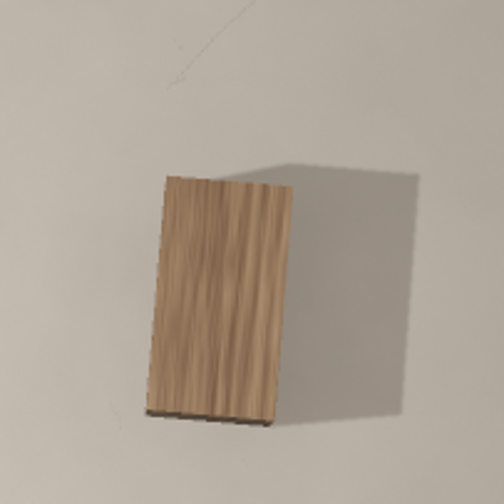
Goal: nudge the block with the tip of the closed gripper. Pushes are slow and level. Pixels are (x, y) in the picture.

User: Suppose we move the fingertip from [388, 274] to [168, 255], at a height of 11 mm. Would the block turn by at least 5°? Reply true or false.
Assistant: true
